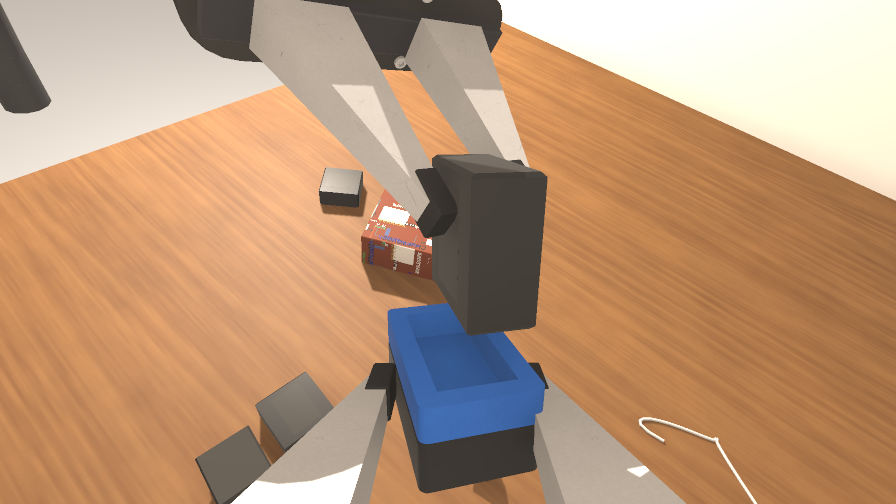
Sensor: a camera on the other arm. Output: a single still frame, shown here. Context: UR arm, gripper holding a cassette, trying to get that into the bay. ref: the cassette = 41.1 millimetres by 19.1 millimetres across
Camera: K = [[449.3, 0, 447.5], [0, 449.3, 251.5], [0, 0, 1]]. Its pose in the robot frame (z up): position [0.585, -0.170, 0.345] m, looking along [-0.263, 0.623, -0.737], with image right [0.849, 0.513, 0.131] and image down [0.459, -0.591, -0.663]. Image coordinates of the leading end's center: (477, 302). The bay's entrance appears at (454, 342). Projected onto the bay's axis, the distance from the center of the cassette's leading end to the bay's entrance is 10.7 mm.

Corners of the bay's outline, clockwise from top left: (405, 314), (467, 308), (518, 379), (437, 391)
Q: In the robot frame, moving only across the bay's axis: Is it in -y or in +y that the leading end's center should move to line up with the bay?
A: -y
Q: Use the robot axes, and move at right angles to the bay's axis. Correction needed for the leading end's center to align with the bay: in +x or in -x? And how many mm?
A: -x, 3.5 mm
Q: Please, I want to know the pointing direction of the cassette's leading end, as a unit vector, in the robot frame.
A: [0.34, -0.37, -0.86]
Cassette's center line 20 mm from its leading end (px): (479, 239)
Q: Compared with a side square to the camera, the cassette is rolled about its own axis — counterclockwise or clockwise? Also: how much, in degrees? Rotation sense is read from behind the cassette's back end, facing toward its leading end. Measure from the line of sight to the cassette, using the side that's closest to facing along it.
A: Counterclockwise, 19 degrees
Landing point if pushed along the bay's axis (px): (476, 333)
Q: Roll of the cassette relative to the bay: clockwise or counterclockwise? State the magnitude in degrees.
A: Clockwise, 1 degree
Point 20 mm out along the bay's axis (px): (456, 280)
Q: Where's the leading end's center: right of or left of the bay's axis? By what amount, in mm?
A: Right, 6.5 mm
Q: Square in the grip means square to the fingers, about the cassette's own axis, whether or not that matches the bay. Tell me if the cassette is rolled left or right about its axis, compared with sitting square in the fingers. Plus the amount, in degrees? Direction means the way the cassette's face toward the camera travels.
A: Left, 24 degrees
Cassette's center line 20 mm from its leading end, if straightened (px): (479, 239)
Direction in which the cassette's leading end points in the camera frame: [-0.01, 0.95, 0.32]
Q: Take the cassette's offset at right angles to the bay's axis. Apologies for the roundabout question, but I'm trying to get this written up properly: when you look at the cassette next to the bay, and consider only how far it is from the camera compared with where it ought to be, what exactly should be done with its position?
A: Move it closer to the camera
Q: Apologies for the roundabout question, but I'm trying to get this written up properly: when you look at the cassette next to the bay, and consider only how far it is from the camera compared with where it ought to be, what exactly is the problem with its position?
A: It's too far from the camera
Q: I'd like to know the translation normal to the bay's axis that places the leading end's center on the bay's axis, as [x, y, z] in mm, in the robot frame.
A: [-3.5, -8.0, 2.1]
